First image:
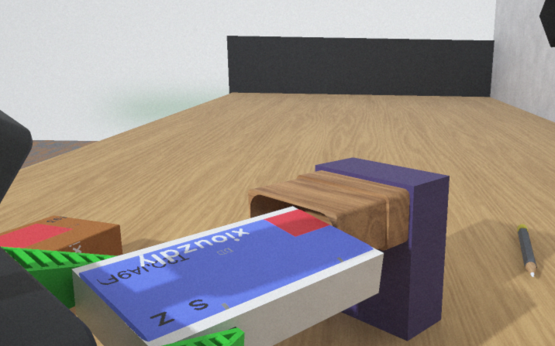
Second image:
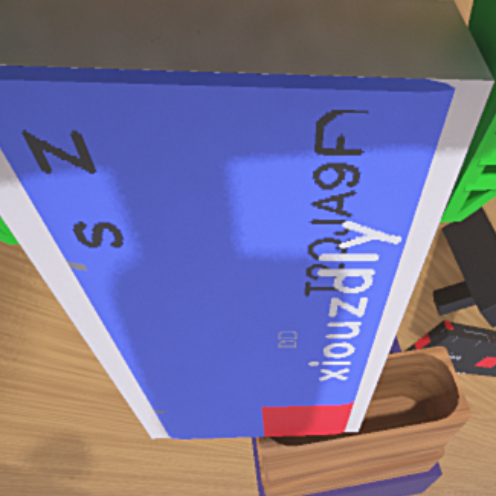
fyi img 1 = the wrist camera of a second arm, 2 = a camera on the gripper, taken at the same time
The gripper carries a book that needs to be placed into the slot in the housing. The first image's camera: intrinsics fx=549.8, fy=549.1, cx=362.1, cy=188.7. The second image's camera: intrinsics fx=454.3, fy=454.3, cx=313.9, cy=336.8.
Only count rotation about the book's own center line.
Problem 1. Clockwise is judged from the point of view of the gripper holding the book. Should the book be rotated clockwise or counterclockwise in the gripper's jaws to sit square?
counterclockwise
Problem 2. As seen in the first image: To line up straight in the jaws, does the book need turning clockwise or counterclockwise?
counterclockwise
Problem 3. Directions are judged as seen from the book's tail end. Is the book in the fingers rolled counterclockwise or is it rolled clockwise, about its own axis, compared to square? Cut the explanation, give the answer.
clockwise
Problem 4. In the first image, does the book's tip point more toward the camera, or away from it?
away
